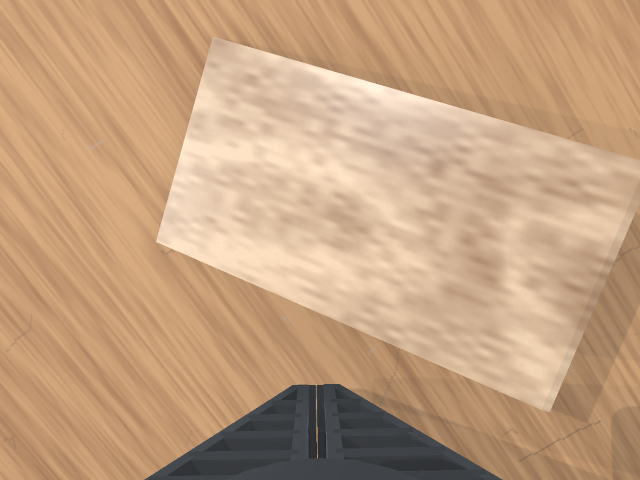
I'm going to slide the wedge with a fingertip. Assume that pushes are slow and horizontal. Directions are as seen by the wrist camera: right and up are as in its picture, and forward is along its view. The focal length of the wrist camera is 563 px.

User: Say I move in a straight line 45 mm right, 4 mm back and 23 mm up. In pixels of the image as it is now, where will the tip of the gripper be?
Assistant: (475, 318)

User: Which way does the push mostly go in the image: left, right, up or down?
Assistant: right

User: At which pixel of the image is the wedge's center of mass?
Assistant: (418, 222)

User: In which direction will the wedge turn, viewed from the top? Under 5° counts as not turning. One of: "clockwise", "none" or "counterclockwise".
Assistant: counterclockwise
